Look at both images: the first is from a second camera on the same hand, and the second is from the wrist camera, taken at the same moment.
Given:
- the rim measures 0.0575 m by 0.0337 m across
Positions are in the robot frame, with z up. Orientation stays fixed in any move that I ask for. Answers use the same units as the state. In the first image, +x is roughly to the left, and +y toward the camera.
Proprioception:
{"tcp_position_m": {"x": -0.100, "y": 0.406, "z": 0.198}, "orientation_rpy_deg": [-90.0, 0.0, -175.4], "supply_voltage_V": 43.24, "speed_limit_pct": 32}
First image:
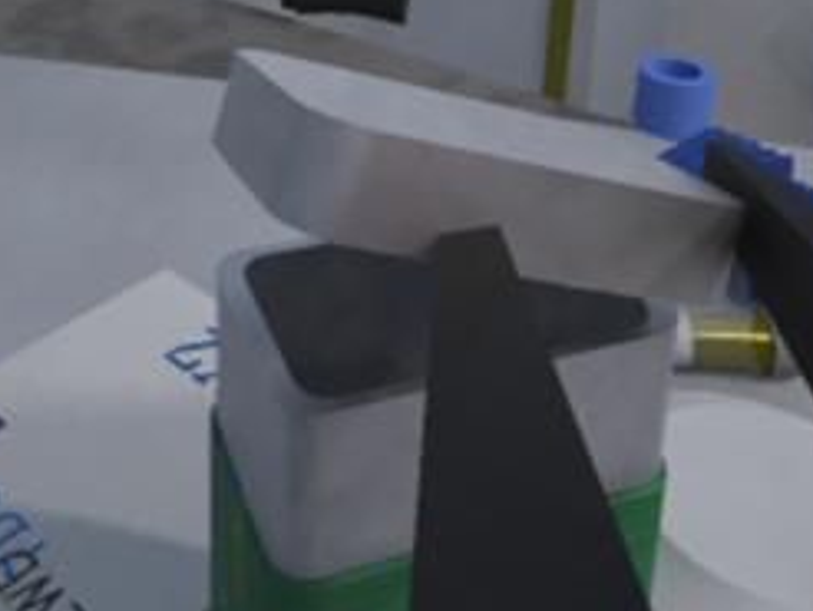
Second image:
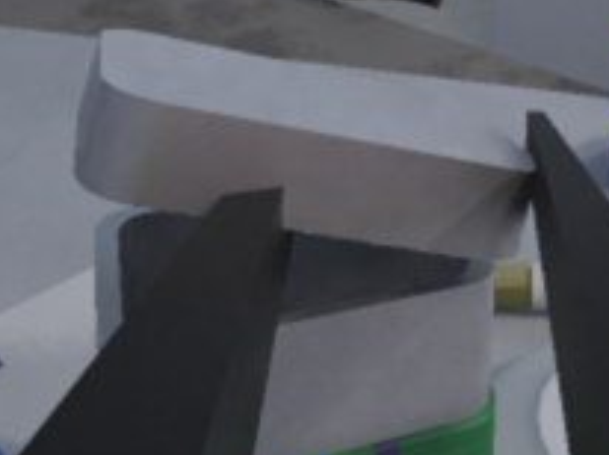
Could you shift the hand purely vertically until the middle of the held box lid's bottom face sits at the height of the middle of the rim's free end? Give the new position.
{"x": -0.100, "y": 0.406, "z": 0.185}
